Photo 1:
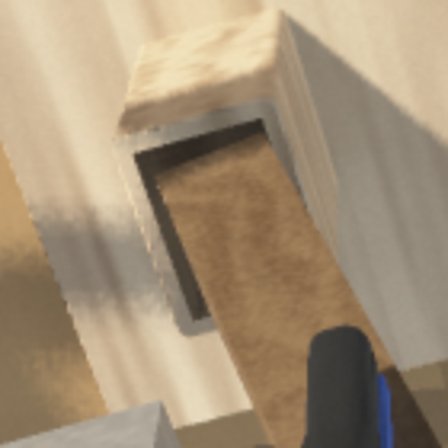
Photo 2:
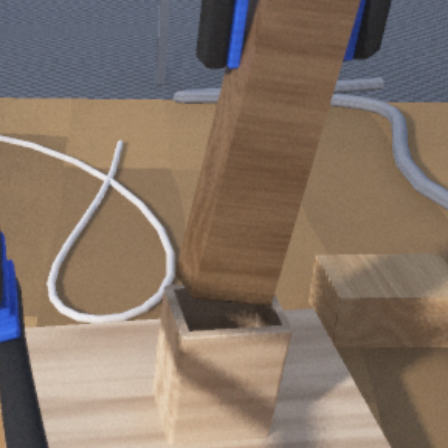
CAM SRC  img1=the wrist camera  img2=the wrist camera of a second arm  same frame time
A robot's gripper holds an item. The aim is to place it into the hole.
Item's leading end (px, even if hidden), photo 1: [234, 221]
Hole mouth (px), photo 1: [226, 222]
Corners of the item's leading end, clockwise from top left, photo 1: [159, 175], [258, 135], [304, 264], [211, 303]
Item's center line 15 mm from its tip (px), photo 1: [268, 288]
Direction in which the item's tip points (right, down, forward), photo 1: [-0.31, -0.58, 0.76]
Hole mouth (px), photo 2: [226, 306]
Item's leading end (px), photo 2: [221, 291]
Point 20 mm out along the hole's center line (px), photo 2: [237, 236]
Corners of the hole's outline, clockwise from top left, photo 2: [173, 289], [261, 283], [282, 325], [189, 331]
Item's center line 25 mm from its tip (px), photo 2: [249, 189]
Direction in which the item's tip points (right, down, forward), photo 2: [-0.16, 0.92, 0.36]
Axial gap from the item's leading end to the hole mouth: 3.5 mm
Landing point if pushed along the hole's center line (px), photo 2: [219, 302]
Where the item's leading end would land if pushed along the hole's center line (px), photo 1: [235, 209]

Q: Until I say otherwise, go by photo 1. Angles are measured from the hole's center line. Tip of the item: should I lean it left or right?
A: Right.

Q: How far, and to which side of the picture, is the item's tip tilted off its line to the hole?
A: 17° to the left

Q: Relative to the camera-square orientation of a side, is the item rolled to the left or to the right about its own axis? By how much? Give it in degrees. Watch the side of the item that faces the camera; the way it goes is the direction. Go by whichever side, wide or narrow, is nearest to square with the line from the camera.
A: 5° right

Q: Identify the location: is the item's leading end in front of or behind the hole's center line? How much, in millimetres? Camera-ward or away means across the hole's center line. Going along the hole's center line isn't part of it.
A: 1.7 mm in front

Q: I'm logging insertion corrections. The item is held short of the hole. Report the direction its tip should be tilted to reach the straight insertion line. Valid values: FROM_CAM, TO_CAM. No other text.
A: FROM_CAM
